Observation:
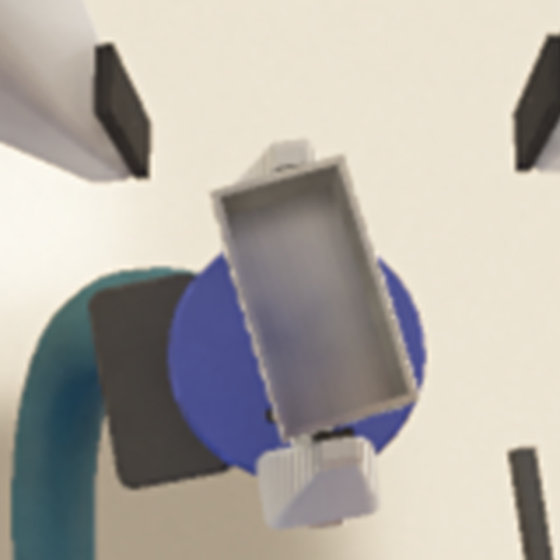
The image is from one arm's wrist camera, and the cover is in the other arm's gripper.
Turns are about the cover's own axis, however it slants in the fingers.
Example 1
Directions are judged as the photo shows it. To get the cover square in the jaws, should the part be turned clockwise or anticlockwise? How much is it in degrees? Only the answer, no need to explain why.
8 deg clockwise
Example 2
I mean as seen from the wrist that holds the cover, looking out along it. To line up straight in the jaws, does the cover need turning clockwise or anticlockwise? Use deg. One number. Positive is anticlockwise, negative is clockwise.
8
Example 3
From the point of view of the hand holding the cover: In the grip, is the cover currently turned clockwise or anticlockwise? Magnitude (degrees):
8 deg clockwise
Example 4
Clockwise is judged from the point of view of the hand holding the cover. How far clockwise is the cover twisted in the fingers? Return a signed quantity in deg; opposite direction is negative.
8
